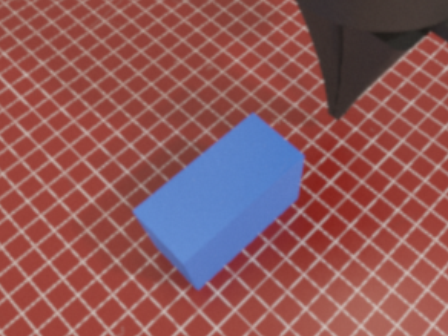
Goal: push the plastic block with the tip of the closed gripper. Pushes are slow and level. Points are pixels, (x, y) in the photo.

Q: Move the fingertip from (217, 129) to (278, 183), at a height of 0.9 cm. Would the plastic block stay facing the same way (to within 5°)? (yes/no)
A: no
